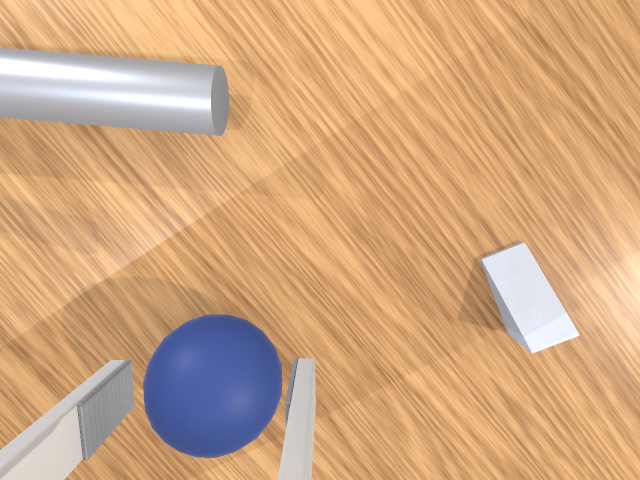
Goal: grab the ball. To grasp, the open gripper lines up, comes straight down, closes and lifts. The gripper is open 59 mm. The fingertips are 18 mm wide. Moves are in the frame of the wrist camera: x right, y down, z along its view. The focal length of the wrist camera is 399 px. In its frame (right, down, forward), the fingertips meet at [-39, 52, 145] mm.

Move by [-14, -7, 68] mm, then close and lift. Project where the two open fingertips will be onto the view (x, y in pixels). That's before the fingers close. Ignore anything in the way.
[167, 324] and [277, 323]

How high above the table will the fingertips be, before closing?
39 mm

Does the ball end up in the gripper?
No.

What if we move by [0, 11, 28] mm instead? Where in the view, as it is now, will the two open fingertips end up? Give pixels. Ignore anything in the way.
[163, 384] and [298, 383]

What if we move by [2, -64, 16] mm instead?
[156, 210] and [302, 207]

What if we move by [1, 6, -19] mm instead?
[108, 421] and [293, 420]

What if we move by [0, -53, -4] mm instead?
[128, 237] and [293, 235]

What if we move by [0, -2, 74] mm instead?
[196, 330] and [303, 329]
